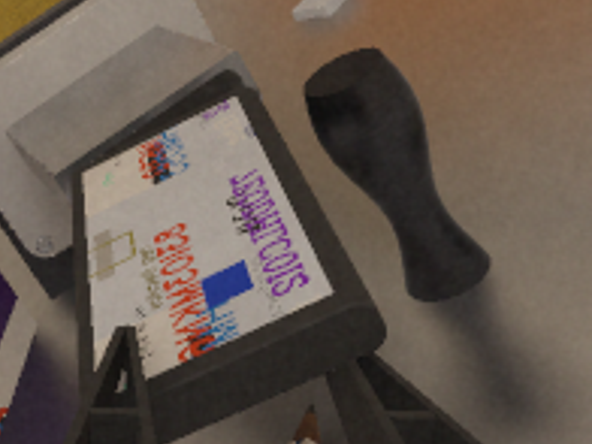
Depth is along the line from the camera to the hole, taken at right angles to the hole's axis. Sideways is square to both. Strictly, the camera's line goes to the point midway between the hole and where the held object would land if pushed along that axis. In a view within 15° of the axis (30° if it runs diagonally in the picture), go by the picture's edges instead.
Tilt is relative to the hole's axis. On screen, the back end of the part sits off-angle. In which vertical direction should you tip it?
Up

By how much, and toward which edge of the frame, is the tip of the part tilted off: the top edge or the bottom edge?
14° toward the top edge

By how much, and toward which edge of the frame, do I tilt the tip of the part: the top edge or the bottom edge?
14° toward the bottom edge

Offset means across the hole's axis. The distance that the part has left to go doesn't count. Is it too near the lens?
Yes

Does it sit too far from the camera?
No.

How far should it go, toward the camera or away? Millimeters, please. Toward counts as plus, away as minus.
-2 mm

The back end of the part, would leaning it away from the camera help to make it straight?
Yes

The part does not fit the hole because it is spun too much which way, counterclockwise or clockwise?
clockwise

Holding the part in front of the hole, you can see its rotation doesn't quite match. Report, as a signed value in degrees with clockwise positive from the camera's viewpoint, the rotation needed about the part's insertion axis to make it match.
-3 degrees

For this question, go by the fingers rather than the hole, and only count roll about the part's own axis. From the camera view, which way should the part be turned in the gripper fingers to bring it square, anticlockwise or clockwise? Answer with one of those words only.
clockwise

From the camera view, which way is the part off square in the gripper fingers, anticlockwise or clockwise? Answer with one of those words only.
anticlockwise
